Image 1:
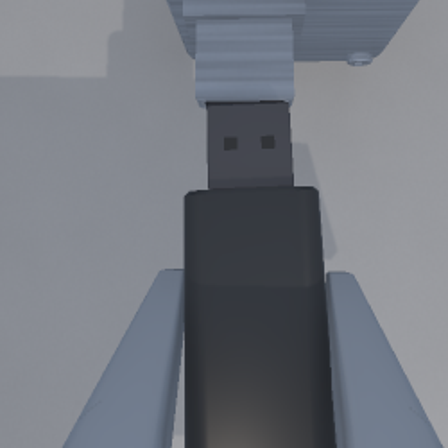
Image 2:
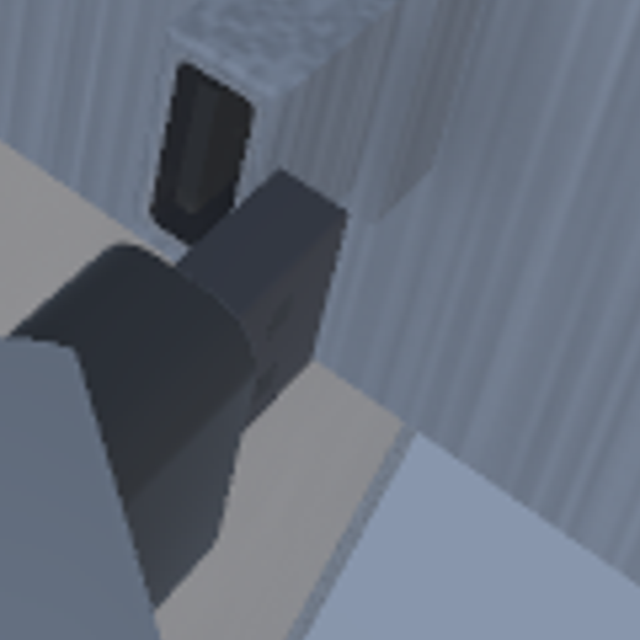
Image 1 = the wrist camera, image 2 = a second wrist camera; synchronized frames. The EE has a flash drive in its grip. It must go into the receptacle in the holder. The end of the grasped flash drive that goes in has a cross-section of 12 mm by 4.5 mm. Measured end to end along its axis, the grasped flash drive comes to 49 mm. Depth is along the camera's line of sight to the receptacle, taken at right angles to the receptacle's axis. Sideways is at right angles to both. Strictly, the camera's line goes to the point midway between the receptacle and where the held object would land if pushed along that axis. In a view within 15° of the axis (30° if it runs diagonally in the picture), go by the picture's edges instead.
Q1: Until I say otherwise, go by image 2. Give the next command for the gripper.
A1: Move the flash drive 0.0075 m up in the image and 0.0027 m away from the camera. Then guide it straight in.
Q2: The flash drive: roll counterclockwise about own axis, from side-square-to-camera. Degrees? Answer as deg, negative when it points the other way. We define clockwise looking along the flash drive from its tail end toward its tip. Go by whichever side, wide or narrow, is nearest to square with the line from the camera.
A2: 21
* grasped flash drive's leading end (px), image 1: [248, 105]
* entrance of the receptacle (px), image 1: [245, 103]
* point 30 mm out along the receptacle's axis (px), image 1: [246, 308]
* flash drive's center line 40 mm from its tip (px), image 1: [259, 417]
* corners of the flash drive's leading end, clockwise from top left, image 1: [206, 104], [289, 101], [287, 106], [208, 110]
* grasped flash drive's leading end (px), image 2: [297, 264]
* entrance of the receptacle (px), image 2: [200, 164]
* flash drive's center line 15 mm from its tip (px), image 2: [128, 431]
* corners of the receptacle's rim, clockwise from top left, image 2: [179, 55], [257, 104], [220, 268], [147, 218]
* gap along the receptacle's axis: 0.0018 m
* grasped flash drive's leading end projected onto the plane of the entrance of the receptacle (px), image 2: [314, 247]
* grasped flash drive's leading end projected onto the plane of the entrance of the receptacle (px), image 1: [247, 93]
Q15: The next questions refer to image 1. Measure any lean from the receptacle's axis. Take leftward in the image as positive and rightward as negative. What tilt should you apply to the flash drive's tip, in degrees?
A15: -2°
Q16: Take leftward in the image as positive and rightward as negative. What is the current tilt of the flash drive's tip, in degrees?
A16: 2°
